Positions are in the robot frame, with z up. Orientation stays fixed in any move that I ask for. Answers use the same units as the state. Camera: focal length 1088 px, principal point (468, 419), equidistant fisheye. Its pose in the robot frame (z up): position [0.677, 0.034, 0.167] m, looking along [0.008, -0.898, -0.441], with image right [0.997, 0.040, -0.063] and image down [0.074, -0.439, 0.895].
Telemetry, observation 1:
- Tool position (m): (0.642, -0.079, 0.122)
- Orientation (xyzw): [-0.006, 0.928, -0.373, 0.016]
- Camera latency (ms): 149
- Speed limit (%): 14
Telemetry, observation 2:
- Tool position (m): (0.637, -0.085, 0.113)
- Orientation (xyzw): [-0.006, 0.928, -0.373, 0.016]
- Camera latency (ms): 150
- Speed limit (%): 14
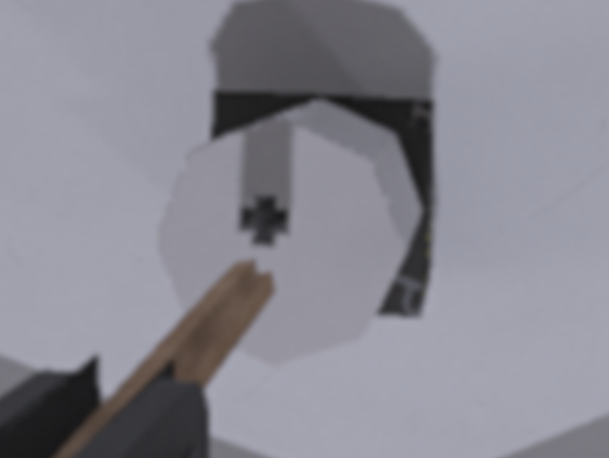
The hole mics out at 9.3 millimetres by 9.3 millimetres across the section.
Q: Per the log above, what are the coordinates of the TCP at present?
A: (0.637, -0.085, 0.113)
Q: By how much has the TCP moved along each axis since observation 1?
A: (-0.005, -0.006, -0.009)
